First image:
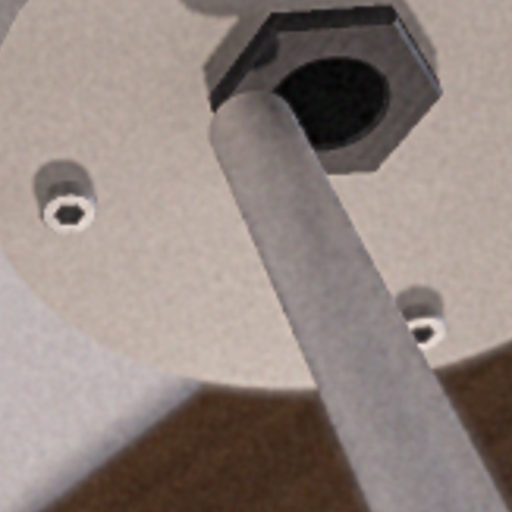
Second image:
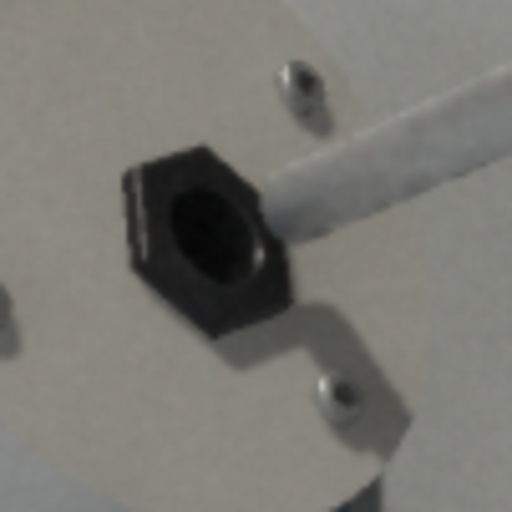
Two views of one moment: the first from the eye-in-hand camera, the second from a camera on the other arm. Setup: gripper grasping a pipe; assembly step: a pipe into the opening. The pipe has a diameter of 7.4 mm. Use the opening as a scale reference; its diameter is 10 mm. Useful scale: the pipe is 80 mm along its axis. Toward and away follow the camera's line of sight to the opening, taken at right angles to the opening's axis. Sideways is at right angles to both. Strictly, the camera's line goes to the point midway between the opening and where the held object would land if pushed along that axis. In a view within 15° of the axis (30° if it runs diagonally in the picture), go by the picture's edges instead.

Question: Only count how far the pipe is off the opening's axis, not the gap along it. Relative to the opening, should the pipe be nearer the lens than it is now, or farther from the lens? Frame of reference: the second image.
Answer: Nearer
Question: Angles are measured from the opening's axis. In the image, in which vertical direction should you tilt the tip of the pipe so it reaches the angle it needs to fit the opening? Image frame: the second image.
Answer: Down
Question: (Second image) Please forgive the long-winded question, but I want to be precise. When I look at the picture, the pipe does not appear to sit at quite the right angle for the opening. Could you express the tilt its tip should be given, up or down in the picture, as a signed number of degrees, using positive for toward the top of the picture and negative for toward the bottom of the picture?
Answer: -9°
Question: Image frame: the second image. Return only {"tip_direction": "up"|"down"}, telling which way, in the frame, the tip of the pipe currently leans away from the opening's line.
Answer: {"tip_direction": "up"}
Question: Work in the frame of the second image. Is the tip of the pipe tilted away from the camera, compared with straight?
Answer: Yes
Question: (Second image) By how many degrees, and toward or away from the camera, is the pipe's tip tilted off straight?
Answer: 6 degrees, away from the camera.
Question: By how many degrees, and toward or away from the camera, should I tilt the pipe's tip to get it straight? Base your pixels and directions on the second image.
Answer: 6 degrees, toward the camera.
